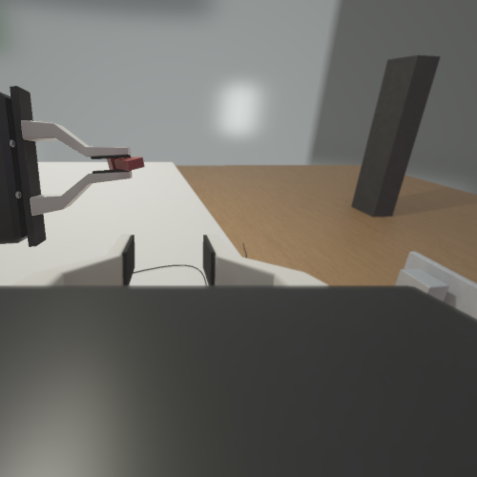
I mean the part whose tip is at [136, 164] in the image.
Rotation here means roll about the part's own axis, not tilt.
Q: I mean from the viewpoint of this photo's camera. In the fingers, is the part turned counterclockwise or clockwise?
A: Counterclockwise

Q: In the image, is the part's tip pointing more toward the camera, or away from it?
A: Toward
